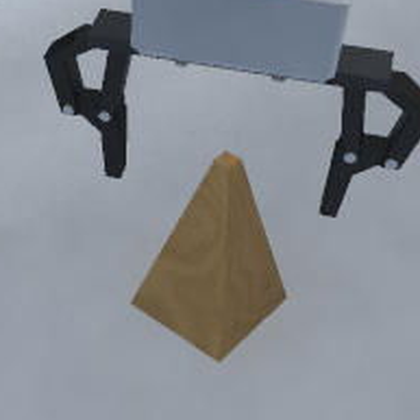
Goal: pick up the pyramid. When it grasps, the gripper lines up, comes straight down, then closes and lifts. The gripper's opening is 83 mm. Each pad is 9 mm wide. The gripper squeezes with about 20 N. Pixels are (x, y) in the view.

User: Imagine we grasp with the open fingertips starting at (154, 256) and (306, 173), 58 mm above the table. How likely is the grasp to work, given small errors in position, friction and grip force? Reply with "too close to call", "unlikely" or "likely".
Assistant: likely
